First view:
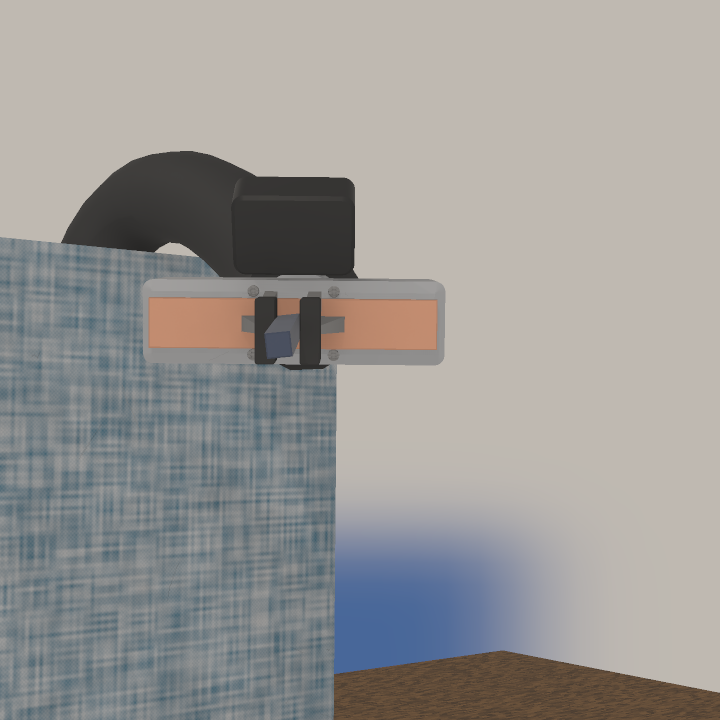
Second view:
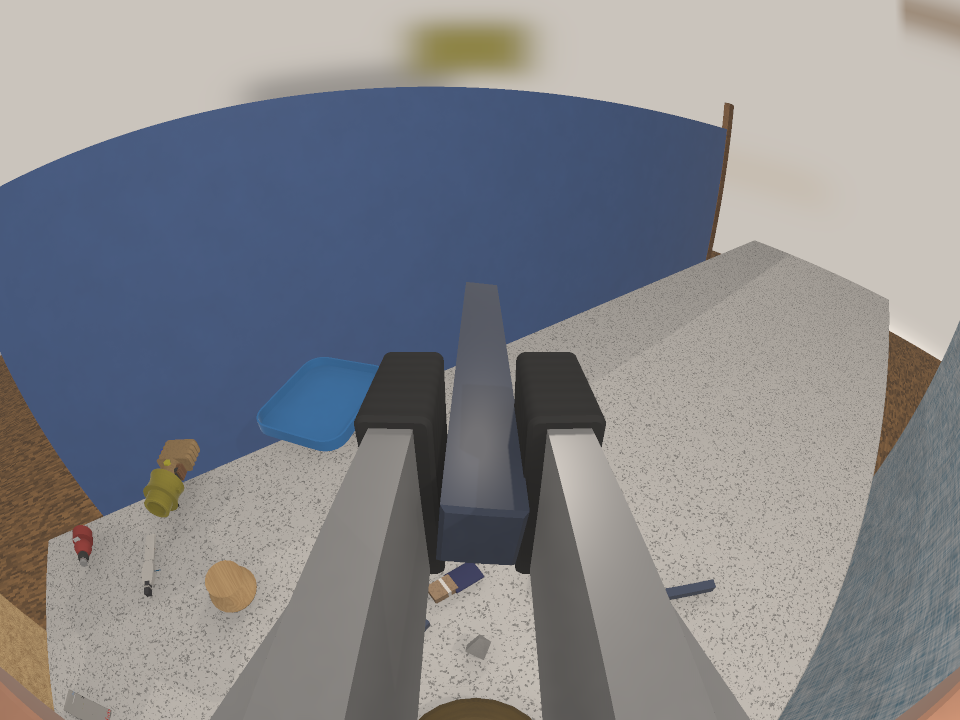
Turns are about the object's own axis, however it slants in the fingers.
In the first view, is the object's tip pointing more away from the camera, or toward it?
toward
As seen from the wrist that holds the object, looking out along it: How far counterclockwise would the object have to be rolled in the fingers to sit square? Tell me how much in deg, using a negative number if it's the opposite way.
6
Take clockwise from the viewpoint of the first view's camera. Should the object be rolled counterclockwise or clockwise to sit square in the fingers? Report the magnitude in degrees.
6° clockwise
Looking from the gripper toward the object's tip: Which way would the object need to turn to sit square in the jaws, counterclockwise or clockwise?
counterclockwise
